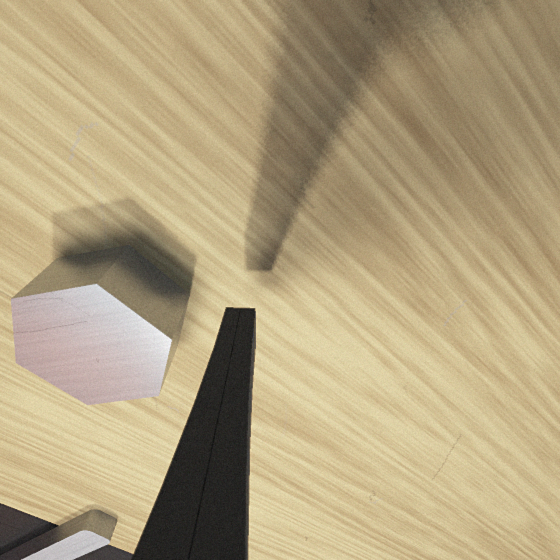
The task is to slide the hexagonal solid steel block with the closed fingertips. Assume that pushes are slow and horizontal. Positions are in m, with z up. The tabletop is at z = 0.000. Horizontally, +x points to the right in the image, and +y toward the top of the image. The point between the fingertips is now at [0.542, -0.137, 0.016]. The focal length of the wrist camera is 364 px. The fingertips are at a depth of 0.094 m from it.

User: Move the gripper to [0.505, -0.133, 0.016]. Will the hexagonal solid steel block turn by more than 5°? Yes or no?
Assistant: Yes

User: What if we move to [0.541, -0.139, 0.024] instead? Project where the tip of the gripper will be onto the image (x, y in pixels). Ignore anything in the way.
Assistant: [236, 348]

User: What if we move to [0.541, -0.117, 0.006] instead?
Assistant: [241, 235]

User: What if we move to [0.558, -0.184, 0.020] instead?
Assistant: [299, 450]
